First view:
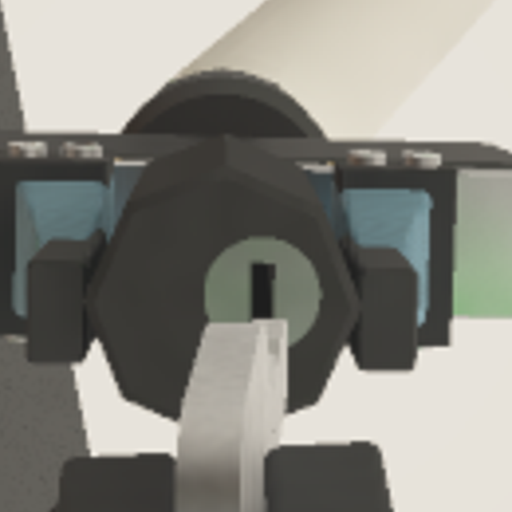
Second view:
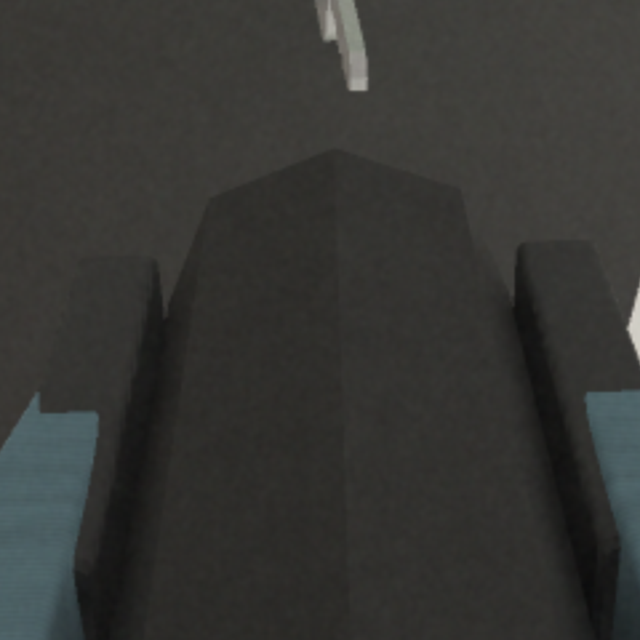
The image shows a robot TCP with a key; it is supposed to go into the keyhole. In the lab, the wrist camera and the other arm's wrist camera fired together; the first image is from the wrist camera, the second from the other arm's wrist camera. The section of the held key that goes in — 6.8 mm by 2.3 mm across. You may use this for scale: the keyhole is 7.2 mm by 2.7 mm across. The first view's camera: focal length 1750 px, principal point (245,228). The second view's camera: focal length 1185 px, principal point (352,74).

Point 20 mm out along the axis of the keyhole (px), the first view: (266,326)
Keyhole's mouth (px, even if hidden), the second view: (385,298)
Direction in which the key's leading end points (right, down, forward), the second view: [0.12, 0.57, -0.81]
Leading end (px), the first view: (273,338)
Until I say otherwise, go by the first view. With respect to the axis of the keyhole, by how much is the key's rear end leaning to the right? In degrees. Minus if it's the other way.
-5
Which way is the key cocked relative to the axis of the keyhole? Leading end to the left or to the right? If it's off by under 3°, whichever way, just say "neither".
Right
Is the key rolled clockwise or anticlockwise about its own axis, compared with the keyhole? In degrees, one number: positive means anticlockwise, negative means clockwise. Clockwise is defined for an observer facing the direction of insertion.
+4
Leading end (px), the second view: (358,84)
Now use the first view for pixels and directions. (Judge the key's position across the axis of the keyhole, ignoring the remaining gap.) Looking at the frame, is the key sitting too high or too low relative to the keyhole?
Too high
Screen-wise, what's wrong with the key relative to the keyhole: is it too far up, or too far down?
It's too far up on the screen.
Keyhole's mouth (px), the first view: (262,295)
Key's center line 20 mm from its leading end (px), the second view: (342,8)
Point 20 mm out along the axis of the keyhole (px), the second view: (375,187)
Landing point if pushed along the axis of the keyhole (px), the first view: (257,245)
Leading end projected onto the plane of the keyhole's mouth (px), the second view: (379,346)
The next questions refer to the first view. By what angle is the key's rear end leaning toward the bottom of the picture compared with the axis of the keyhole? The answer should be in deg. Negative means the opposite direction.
+9
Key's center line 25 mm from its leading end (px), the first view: (248,469)
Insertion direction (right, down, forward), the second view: [0.03, 0.43, -0.90]
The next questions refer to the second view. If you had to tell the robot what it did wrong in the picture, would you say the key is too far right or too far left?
I'd say it's too far left.
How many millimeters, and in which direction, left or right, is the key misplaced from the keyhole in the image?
0.9 mm, left
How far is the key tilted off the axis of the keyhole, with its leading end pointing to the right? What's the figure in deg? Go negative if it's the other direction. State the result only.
+4
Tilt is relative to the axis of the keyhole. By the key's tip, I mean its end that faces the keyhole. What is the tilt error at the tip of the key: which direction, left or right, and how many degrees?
Right, 4°
